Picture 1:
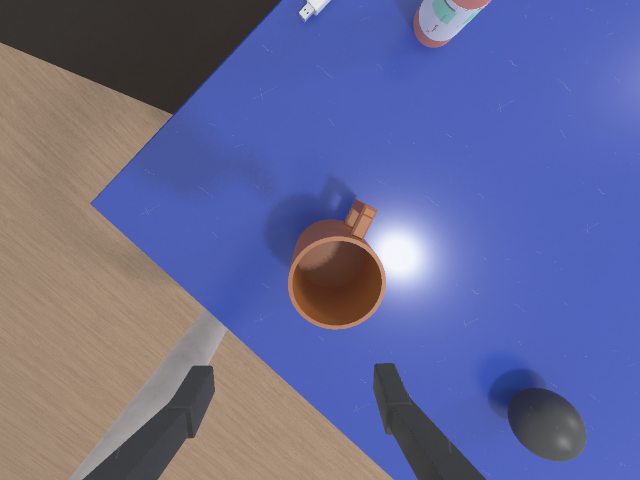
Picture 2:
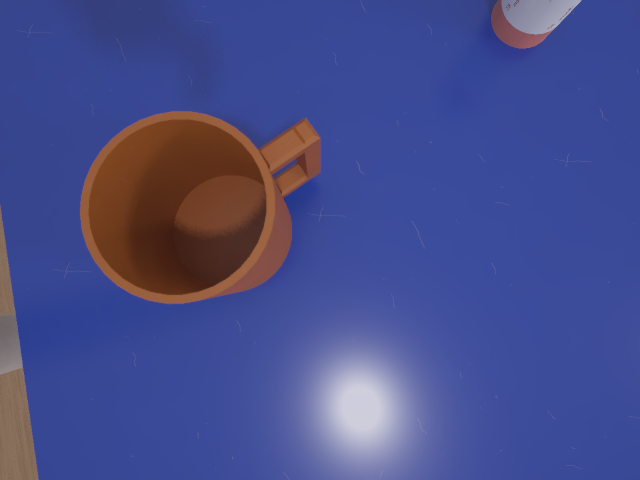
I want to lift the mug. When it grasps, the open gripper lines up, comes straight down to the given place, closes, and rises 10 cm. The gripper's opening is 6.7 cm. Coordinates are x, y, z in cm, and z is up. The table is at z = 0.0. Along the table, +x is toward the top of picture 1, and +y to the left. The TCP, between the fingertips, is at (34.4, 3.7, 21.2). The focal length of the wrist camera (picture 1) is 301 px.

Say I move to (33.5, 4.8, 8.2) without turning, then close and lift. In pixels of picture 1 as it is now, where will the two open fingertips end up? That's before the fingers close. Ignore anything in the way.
(250, 286) and (330, 285)

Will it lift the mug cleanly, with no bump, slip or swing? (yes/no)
yes

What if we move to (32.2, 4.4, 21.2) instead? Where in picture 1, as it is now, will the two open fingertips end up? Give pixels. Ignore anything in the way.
(203, 423) and (357, 421)

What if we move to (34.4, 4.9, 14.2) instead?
(230, 307) and (334, 306)
